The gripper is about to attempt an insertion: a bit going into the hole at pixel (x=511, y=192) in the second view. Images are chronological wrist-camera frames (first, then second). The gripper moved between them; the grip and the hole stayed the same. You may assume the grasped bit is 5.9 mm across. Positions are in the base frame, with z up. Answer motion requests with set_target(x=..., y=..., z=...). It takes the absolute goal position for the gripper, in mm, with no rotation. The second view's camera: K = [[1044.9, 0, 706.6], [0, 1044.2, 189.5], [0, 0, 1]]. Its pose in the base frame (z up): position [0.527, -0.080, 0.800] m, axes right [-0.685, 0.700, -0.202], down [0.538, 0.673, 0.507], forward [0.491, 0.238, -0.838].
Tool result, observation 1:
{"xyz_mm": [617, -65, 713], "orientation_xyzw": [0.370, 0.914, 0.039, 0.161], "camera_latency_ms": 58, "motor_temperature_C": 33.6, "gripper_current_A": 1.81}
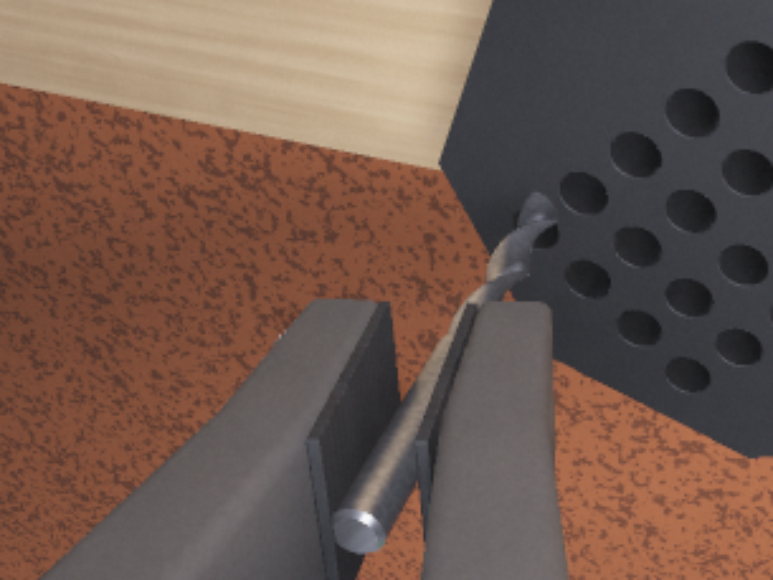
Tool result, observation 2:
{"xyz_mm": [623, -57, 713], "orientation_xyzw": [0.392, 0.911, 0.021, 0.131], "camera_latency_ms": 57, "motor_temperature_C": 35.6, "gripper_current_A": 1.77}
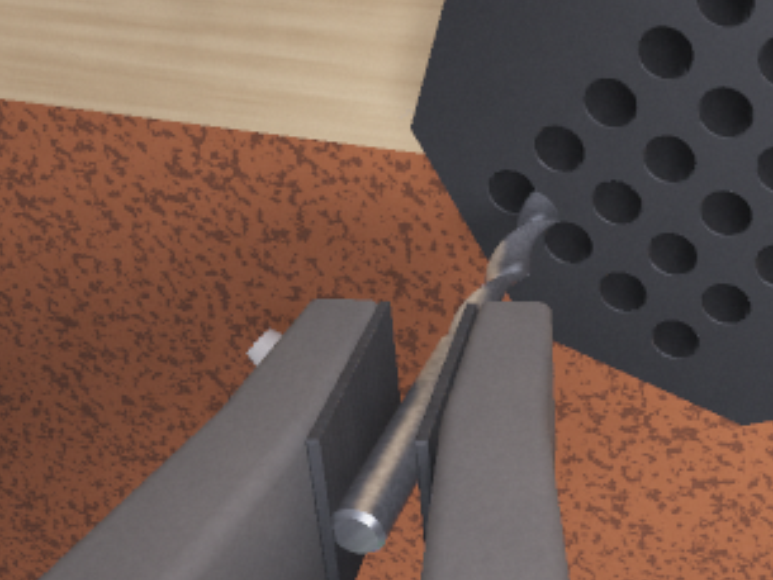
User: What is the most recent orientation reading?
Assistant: [0.392, 0.911, 0.021, 0.131]

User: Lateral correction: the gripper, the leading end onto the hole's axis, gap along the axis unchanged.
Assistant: set_target(x=626, y=-62, z=713)

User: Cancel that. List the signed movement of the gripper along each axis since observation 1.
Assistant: [6, 8, 0]
